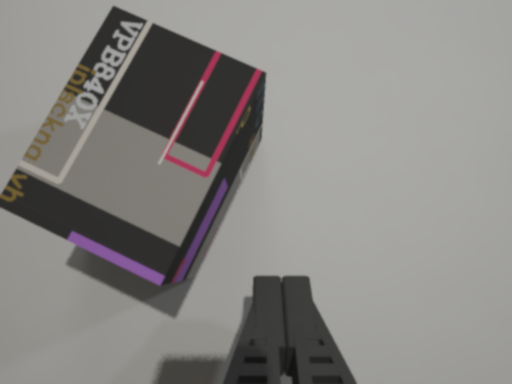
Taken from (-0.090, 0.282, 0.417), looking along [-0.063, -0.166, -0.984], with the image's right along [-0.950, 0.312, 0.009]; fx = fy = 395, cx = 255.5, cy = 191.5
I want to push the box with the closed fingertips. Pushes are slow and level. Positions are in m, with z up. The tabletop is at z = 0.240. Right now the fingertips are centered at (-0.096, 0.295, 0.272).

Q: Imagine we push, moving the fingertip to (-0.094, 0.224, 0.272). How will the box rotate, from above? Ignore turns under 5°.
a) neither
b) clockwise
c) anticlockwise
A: c

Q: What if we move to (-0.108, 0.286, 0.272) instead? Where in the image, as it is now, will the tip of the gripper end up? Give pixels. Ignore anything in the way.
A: (303, 256)

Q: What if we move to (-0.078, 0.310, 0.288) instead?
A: (243, 363)

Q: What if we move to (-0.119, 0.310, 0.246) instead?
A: (337, 306)
